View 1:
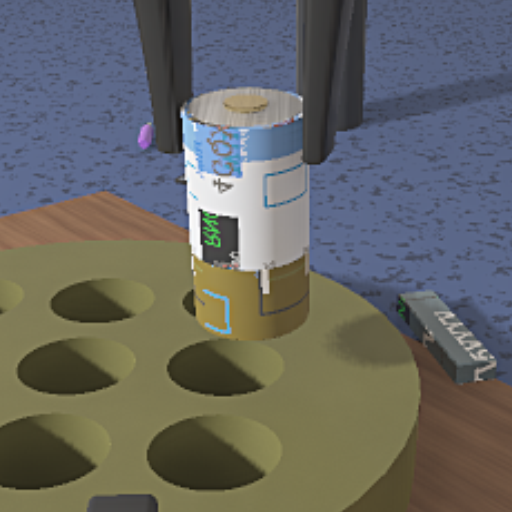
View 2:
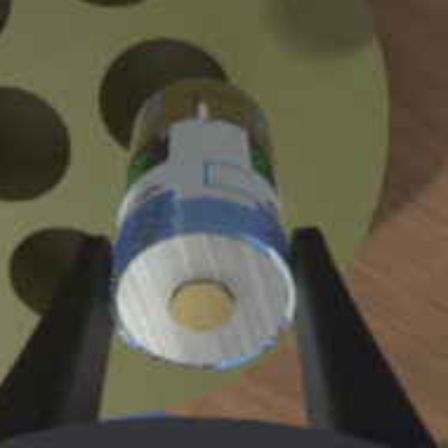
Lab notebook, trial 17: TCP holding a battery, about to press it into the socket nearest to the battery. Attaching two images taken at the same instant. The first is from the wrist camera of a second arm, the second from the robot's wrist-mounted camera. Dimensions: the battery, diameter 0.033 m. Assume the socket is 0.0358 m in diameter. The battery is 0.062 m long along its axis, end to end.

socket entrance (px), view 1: [225, 365]
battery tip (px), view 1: [252, 312]
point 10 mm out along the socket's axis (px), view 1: [224, 336]
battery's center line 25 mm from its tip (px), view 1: [250, 233]
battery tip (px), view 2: [201, 139]
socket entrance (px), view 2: [165, 102]
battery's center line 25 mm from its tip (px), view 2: [201, 194]
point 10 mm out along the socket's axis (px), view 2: [163, 116]
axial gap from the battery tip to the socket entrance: 20 mm
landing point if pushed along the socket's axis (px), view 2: [201, 108]
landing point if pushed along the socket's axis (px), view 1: [253, 372]
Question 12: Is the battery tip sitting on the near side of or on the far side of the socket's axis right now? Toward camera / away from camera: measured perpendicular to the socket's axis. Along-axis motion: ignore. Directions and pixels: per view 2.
far side
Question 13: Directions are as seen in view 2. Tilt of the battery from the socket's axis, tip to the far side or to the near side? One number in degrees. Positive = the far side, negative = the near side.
-3.7
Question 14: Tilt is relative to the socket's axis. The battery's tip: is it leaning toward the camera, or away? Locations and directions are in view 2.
toward
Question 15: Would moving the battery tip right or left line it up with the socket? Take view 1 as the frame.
left
